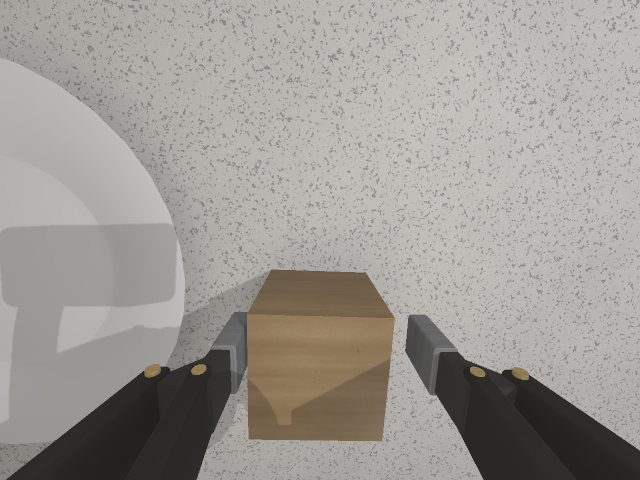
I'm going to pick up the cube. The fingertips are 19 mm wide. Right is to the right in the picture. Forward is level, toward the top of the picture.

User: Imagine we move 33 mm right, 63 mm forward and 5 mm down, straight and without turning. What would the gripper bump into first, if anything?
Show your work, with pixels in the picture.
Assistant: Path of the gripper's tip: [330, 332] to [397, 208]
Height above the table: 44 mm to 39 mm
After 4 mm, a finger hits the cube at [247, 366].
Answer: The cube
